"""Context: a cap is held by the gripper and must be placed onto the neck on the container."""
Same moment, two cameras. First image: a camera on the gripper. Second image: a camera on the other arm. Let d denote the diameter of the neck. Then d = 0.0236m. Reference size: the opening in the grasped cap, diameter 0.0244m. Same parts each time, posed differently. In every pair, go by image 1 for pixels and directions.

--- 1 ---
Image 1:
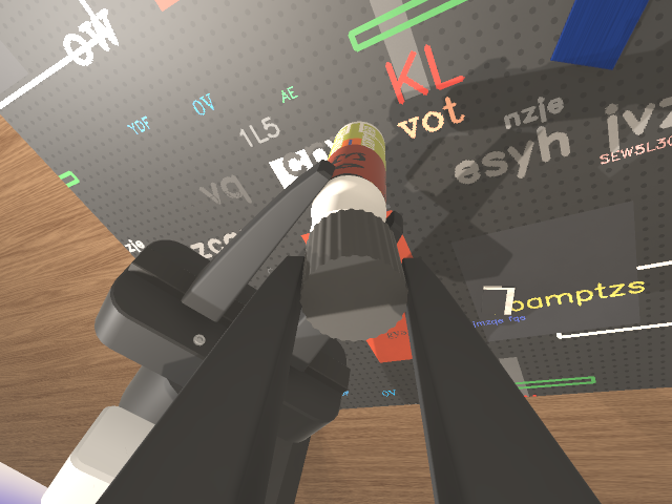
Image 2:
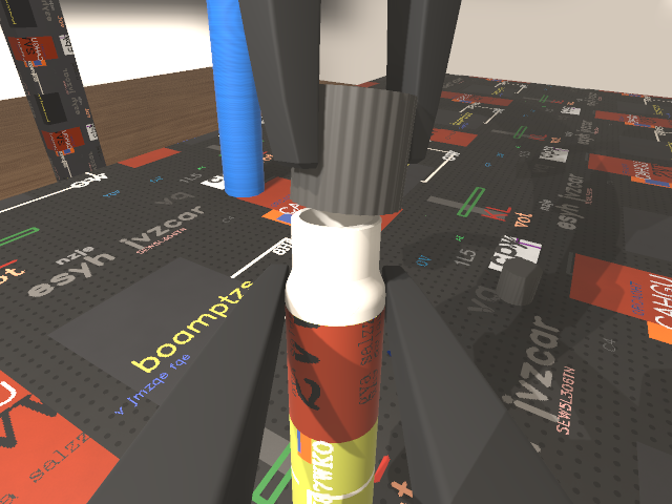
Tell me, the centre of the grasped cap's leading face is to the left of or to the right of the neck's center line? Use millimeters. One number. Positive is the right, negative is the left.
2.6

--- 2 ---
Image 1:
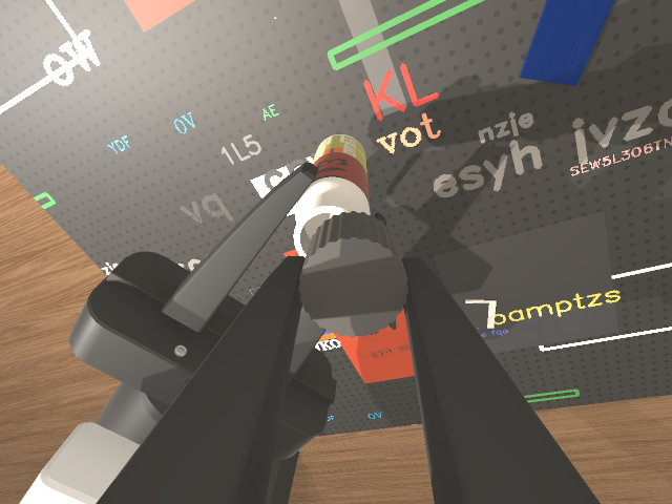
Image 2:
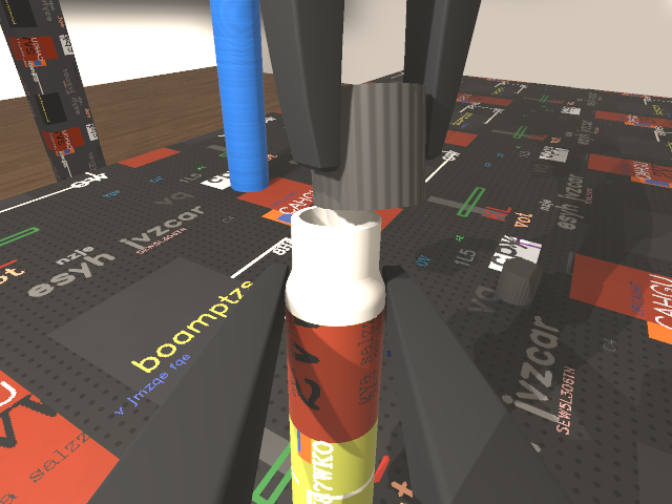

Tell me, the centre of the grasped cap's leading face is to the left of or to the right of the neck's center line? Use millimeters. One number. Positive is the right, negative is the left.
8.2
